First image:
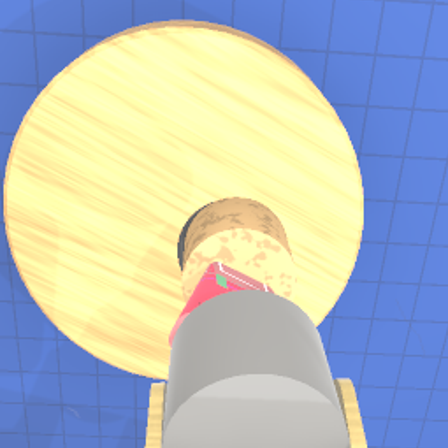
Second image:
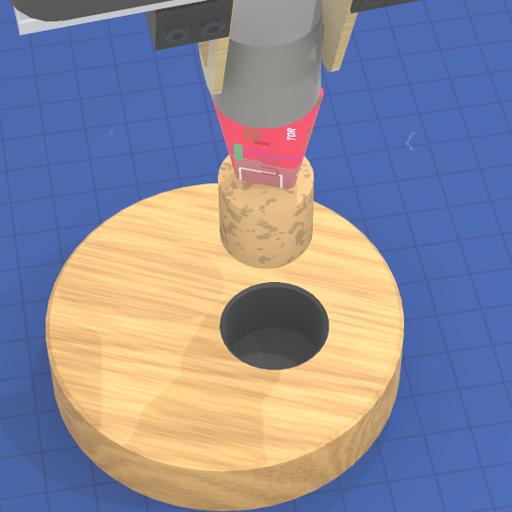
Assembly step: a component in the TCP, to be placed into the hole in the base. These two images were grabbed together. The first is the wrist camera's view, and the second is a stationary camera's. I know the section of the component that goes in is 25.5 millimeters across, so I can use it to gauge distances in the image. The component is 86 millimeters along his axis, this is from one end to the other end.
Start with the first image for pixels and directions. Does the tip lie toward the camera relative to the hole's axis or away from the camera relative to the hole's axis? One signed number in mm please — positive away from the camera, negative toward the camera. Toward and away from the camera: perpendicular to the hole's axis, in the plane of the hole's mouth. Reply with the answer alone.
-11.4

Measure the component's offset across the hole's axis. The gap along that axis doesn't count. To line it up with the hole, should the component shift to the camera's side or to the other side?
the other side

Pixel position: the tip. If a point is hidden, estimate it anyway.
[235, 246]

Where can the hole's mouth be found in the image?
[230, 252]

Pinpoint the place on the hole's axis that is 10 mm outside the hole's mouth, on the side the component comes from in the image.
[231, 264]

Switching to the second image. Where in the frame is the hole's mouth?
[274, 325]

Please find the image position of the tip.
[266, 234]

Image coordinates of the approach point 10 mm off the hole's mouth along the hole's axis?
[274, 303]

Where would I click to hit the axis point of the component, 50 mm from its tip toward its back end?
[265, 109]

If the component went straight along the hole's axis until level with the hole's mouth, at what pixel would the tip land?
[266, 293]

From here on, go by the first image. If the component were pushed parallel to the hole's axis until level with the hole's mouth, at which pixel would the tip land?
[232, 212]
